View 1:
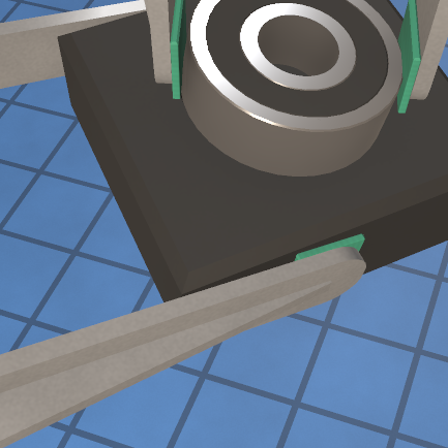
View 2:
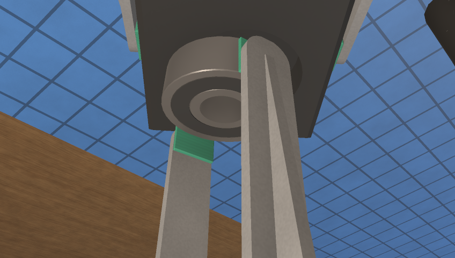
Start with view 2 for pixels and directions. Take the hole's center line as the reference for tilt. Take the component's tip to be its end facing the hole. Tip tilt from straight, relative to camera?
8° toward the camera.

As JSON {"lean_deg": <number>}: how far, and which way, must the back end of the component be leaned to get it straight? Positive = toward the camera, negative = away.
{"lean_deg": 8}

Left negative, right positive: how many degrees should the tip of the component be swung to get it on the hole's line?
-3°

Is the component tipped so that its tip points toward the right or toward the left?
Its tip points toward the right.

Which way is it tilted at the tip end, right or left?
right

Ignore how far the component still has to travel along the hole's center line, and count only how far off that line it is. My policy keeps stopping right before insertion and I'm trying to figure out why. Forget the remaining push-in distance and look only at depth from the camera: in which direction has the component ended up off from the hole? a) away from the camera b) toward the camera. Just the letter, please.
b

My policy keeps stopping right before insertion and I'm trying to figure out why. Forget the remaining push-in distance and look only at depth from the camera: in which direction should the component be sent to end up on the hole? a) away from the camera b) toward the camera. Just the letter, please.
a

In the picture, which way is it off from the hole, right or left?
left

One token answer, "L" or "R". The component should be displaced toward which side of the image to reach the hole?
R

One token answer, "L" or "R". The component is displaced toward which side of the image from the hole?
L
